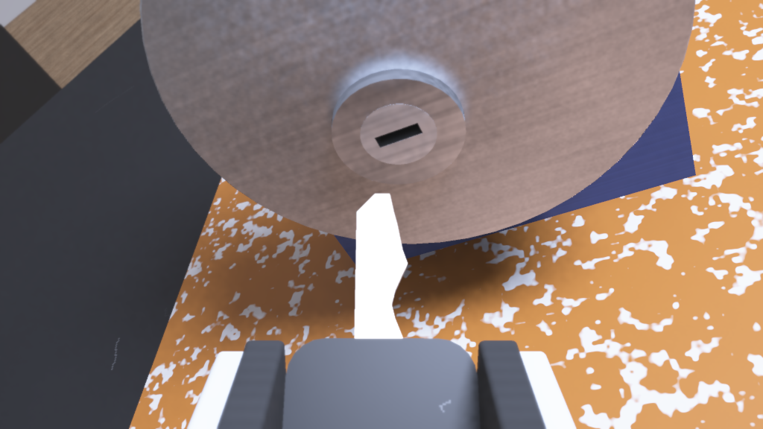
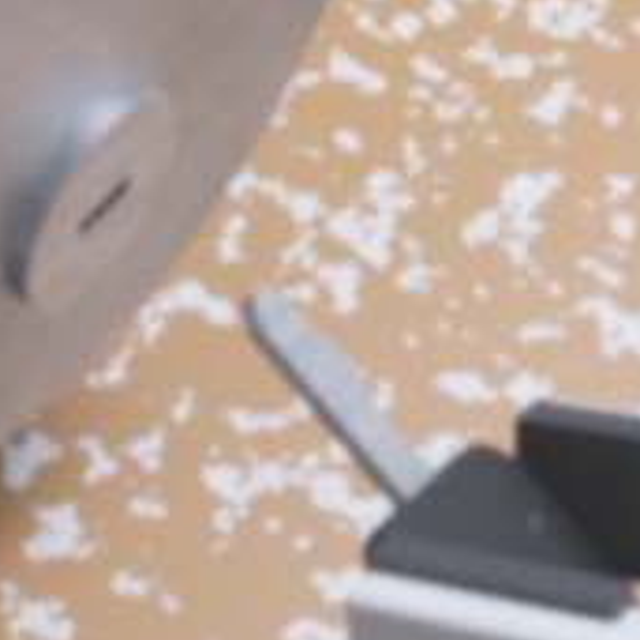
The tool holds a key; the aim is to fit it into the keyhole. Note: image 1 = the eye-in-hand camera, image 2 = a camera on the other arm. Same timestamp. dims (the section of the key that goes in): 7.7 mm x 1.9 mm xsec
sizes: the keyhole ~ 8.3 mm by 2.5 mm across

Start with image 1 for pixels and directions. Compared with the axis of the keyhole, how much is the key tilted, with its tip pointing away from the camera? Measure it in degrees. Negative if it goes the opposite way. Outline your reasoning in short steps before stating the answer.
If it were straight, the key would be seen about 44° from end-on
It's seen about 65° from end-on
Its back end leans 65 - 44 = 21° farther from the camera, so its tip points closer to the camera
Answer: -21
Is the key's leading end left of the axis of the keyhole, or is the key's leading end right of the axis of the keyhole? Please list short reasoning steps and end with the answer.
Tip at x=382, y=196, keyhole at x=398, y=135
Gap along the axis ≈ 18.0 mm
Pushed straight in, it lands at x=382, y=125
Its miss has a component of 16.3 px left
Scale that way ≈ 5.66 px/mm
Offset = 16.3 / 5.66 = 2.9 mm
Answer: Left
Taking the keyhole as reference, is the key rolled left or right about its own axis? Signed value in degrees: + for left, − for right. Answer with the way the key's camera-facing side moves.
-24
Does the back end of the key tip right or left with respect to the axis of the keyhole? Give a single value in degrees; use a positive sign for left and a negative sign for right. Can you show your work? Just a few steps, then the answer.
Tip at x=382, y=196
30 mm back along its center line: x=381, y=392
If it were straight, that would be at x=382, y=362
The difference has a component of 2.2 px left
At about 7.55 px/mm, that's 2.2 / 7.55 = 0.3 mm
Its back end leans asin(0.3 / 30) = 1° that way, so its tip points right
Answer: +1
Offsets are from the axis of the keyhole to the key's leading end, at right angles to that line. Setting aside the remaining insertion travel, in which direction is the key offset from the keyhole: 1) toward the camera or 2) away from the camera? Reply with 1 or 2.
1
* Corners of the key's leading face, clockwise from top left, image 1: x=374, y=194, x=389, y=194, x=389, y=199, x=374, y=199
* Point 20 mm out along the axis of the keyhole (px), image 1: x=400, y=215
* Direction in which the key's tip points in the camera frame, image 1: [0.00, -0.92, 0.39]
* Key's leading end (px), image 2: x=252, y=292
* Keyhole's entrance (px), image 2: x=104, y=206
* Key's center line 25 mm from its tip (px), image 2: x=435, y=507
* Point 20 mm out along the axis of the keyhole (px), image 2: x=277, y=312
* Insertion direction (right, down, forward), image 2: [-0.77, -0.49, 0.41]
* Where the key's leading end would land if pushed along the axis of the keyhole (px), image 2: x=95, y=195
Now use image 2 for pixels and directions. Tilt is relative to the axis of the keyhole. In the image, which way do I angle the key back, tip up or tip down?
Tip down
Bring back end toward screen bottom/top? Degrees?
Toward screen top, 18°
